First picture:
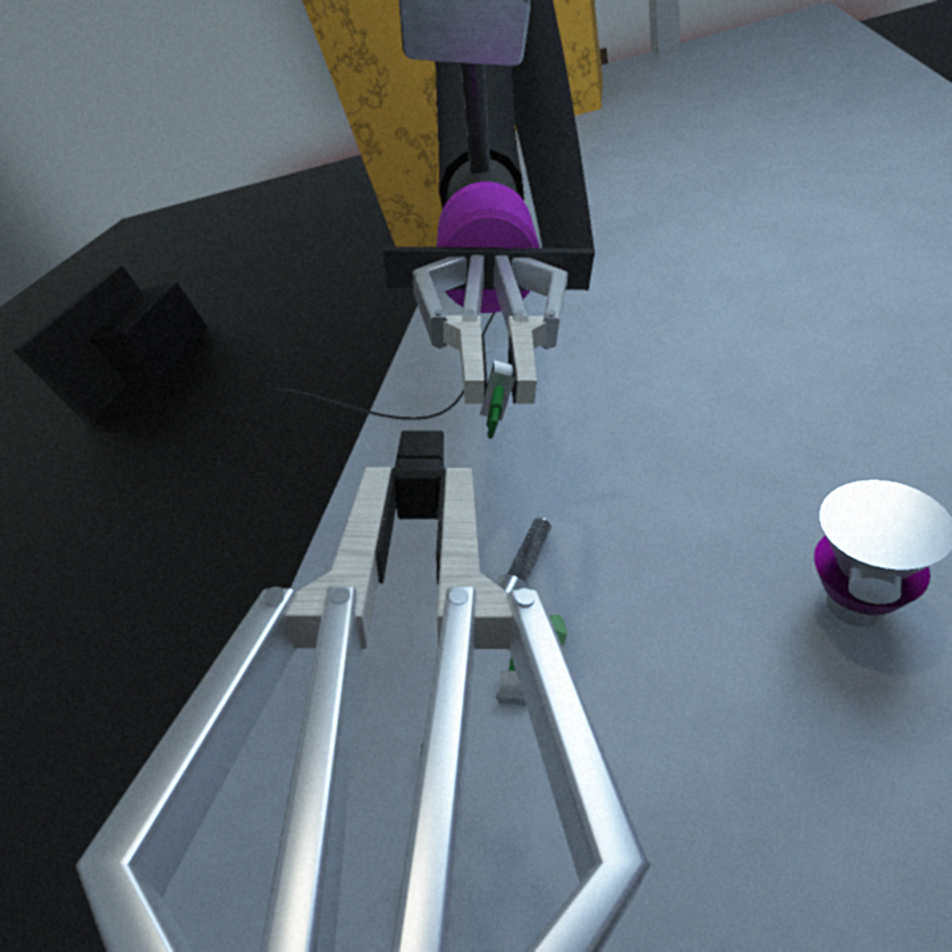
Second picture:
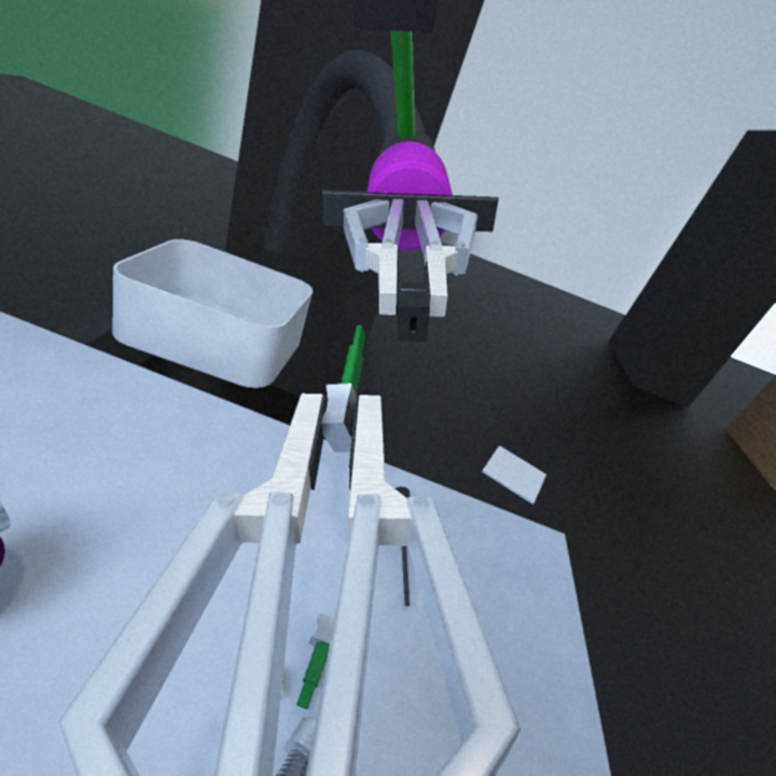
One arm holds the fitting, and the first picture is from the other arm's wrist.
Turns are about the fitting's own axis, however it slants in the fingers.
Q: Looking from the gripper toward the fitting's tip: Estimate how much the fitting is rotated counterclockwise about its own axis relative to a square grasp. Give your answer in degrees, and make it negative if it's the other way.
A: +14

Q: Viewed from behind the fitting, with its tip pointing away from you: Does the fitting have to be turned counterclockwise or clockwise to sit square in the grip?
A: Clockwise
